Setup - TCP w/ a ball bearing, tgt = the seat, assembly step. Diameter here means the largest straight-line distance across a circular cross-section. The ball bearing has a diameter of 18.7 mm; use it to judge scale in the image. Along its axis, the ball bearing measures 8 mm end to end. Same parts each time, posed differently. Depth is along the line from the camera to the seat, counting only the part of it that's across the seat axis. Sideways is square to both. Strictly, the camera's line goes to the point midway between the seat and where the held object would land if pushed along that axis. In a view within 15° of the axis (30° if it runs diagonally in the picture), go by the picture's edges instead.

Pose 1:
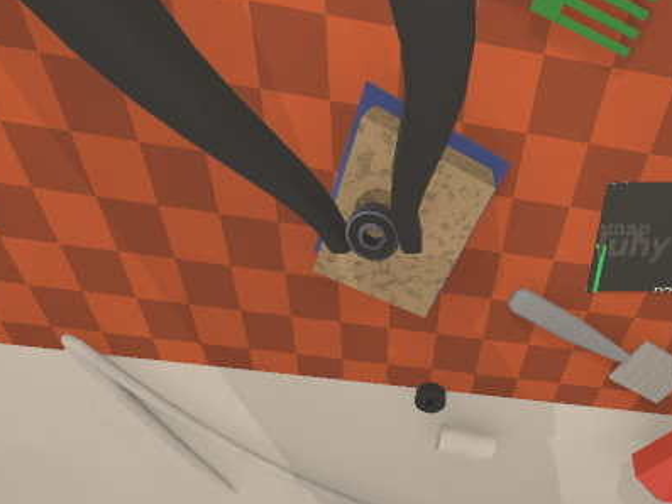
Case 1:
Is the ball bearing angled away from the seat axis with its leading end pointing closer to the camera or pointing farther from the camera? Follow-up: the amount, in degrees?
0°
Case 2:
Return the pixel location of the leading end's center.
[375, 228]
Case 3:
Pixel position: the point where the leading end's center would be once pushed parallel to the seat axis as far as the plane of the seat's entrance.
[380, 217]

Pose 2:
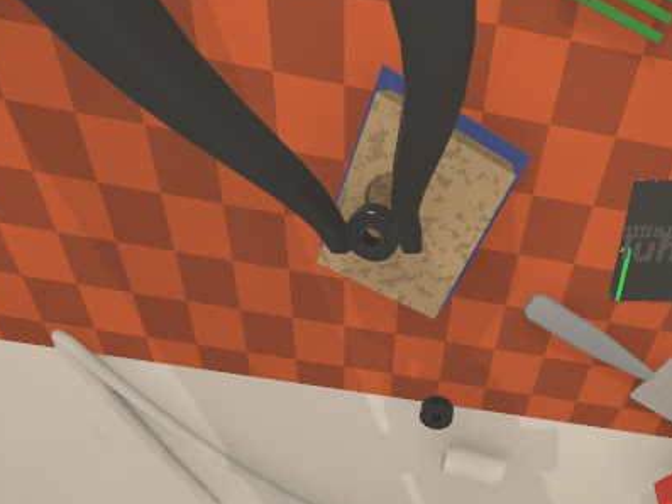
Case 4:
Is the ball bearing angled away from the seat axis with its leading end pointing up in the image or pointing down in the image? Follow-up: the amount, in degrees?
up, 7°
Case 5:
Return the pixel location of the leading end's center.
[376, 228]
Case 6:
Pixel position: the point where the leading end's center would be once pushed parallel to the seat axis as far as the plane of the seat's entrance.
[378, 226]

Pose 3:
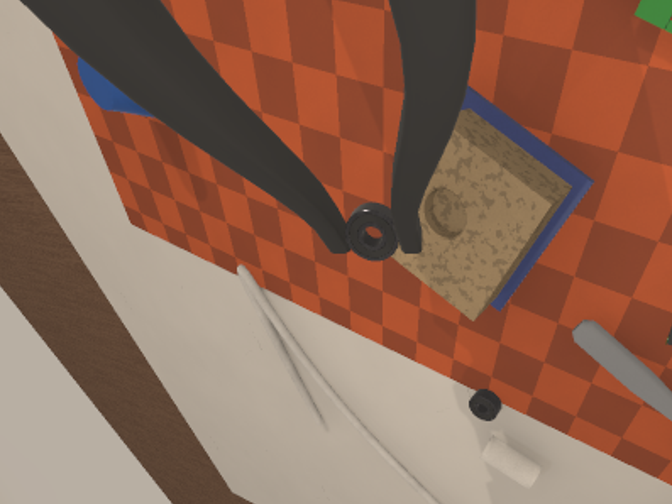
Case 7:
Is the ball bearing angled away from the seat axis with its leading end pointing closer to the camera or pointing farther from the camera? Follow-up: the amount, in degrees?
farther, 24°
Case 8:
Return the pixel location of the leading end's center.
[375, 228]
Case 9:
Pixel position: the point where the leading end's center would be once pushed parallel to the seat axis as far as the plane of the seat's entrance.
[416, 207]

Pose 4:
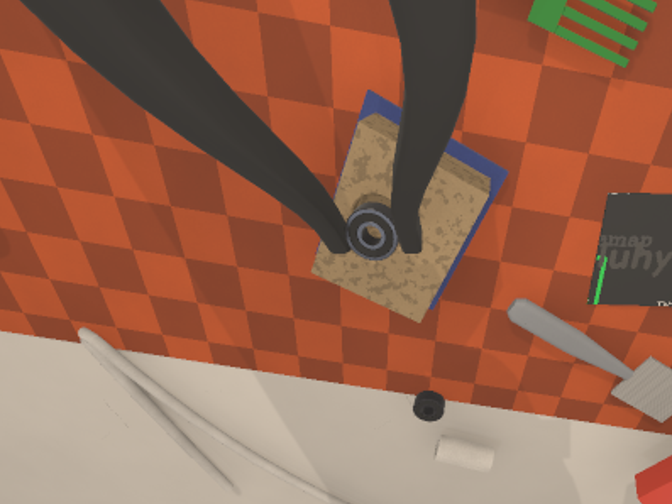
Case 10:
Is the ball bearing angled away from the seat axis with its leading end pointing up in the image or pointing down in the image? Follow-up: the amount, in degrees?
0°
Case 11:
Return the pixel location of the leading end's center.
[376, 228]
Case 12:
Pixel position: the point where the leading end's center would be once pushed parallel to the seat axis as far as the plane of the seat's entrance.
[383, 217]

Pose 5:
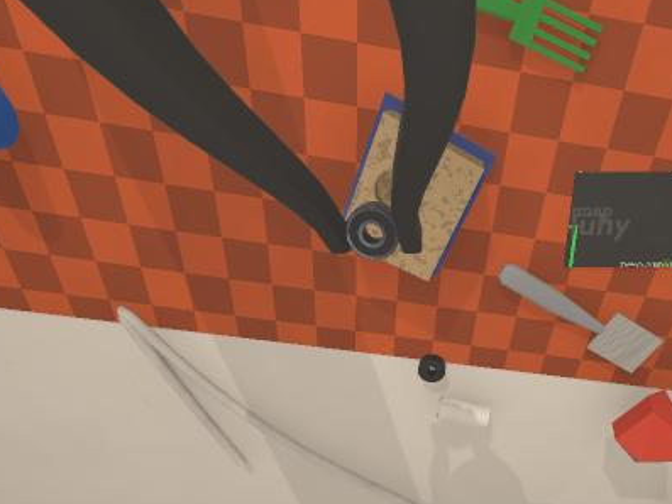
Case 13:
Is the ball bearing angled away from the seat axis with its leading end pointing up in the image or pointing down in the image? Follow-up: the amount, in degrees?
0°
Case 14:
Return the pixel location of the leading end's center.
[376, 228]
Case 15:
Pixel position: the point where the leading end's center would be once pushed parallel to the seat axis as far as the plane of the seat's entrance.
[398, 192]

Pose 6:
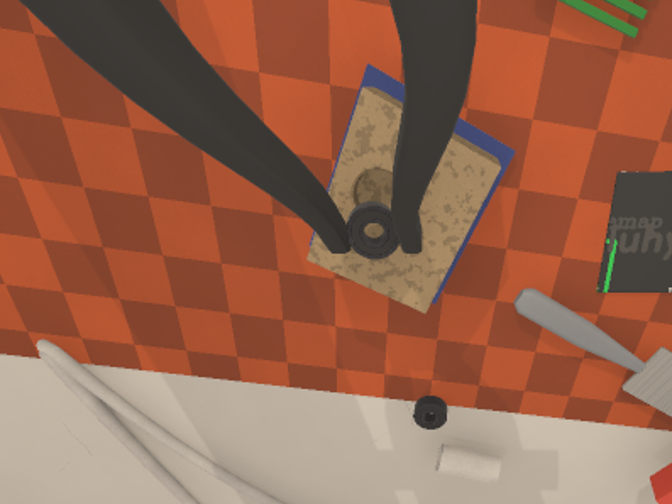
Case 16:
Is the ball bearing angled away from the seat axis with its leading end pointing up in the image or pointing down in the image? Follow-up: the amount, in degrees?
down, 1°
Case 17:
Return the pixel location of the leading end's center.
[373, 228]
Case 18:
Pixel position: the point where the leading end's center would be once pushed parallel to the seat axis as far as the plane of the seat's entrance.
[375, 224]

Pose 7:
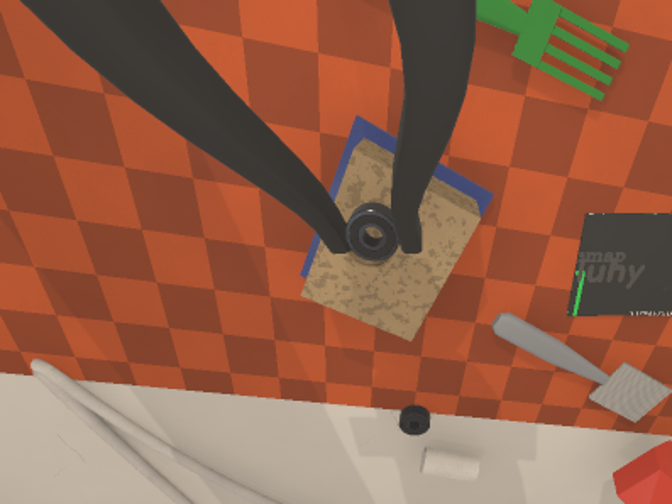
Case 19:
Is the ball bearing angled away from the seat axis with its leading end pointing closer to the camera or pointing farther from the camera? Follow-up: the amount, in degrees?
closer, 3°
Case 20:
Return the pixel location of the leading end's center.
[375, 228]
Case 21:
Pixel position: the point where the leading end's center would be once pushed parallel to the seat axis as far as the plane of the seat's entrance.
[378, 220]

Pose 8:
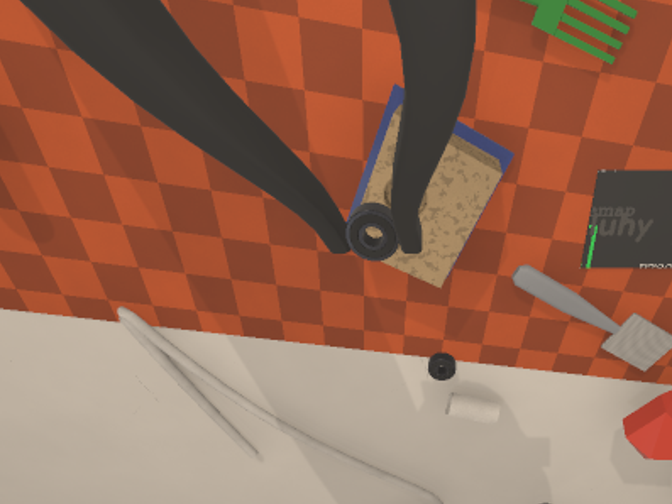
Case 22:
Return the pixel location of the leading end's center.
[375, 228]
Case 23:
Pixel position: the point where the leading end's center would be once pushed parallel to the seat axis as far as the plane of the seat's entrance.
[392, 188]
